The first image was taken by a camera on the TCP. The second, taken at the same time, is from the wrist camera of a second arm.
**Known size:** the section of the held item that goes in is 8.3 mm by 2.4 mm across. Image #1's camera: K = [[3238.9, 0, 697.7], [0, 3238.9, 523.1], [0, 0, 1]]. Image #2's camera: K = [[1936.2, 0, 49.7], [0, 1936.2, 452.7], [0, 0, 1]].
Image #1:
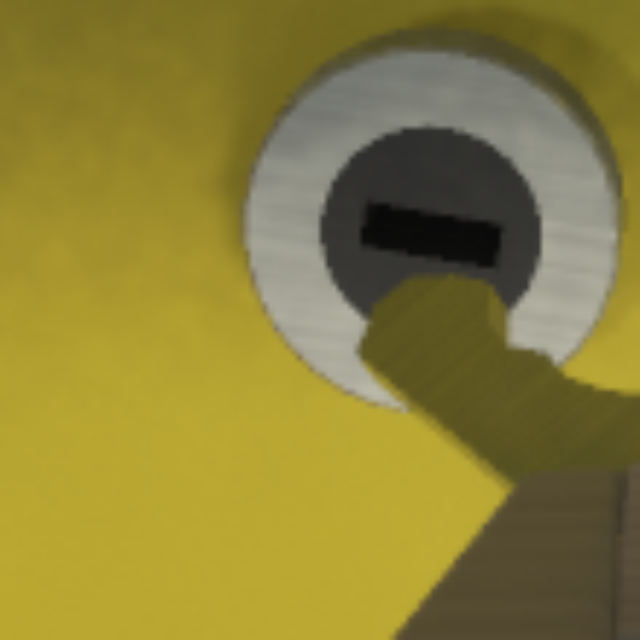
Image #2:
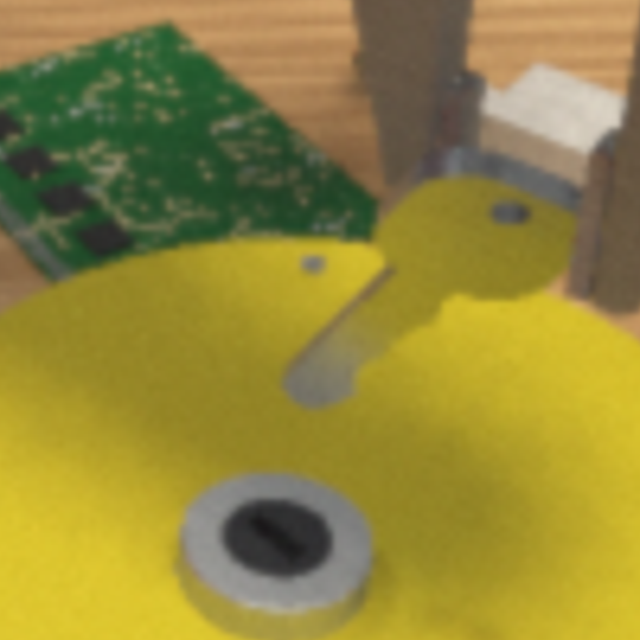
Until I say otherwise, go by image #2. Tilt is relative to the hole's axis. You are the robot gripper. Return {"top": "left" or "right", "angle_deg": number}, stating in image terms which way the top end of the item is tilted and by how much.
{"top": "right", "angle_deg": 22}

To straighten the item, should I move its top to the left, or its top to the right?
Top to the left

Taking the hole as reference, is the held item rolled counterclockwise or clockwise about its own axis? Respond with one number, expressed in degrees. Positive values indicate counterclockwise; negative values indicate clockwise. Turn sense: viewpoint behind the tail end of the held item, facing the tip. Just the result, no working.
43

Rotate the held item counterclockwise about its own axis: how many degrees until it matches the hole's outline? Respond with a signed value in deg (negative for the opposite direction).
-43

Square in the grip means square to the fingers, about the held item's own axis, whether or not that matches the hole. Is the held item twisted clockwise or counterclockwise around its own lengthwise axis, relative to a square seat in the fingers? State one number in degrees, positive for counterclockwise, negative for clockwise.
30

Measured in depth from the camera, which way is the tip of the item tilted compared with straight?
Away from the camera
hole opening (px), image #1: (431, 235)
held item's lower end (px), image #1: (401, 306)
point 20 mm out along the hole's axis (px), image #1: (403, 316)
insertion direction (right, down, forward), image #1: [0.01, -0.32, 0.95]
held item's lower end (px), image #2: (303, 396)
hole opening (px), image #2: (277, 537)
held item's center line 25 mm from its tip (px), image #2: (403, 302)
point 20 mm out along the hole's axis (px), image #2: (293, 420)
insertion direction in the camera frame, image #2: [-0.01, 0.73, 0.68]
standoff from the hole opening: 23 mm
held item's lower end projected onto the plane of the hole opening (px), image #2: (285, 532)
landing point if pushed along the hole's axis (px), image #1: (434, 214)

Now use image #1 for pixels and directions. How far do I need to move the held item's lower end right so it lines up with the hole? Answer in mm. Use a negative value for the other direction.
0
